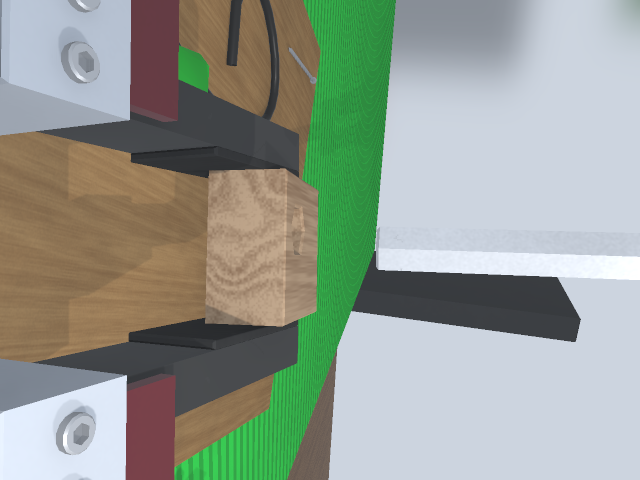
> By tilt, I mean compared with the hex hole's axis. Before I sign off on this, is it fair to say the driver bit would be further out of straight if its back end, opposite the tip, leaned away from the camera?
Yes
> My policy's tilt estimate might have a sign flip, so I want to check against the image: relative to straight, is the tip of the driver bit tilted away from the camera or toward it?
The tip is tilted toward the camera.
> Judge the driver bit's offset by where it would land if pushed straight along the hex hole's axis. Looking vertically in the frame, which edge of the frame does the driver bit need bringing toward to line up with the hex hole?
The top edge
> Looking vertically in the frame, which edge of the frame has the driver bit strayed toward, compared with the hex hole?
The bottom edge
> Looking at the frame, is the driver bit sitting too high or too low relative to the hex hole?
Too low
